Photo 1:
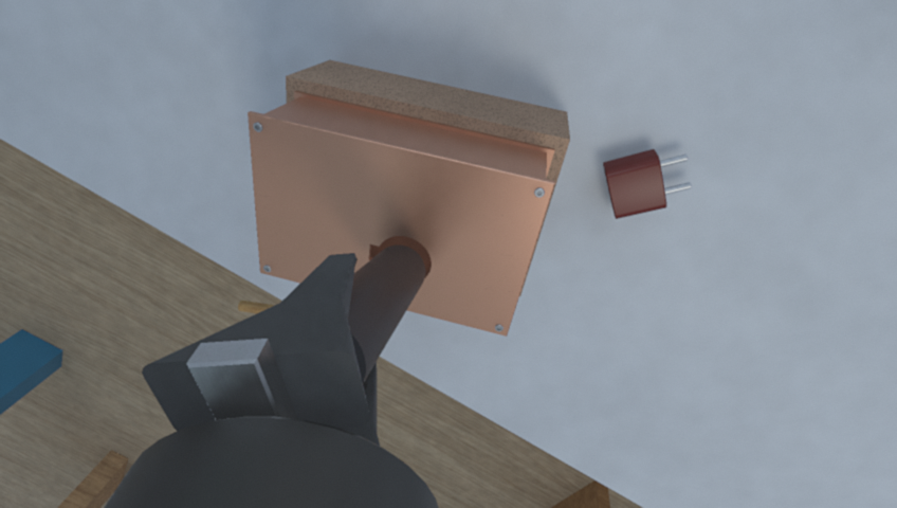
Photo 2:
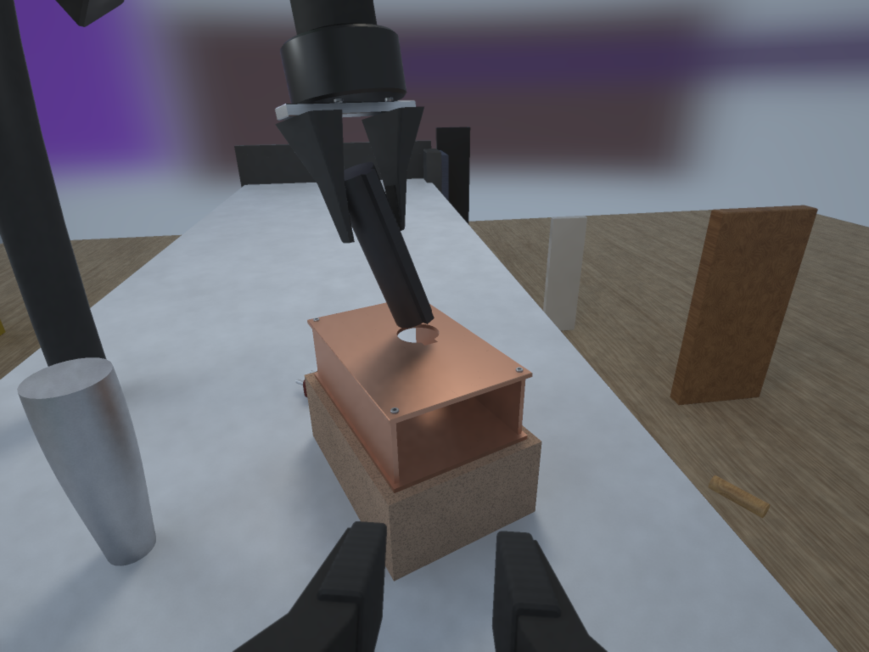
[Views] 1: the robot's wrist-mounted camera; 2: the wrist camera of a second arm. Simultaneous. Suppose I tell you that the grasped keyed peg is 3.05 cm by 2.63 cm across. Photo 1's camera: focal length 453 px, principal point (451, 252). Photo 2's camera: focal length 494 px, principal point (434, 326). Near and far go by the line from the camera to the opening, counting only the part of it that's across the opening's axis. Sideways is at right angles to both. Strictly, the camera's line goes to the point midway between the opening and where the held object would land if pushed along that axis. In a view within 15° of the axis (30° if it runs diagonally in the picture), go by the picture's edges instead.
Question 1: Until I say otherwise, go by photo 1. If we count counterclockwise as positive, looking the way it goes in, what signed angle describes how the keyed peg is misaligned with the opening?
15°

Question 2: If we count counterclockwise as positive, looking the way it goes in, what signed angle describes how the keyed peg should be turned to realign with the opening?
-15°

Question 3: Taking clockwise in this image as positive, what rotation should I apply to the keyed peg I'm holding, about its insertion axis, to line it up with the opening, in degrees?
+15°

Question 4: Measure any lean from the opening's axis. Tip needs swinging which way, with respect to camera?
Toward the camera.

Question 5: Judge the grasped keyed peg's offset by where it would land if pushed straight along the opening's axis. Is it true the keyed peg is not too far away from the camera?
Yes

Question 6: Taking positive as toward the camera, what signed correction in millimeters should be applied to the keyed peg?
-3 mm
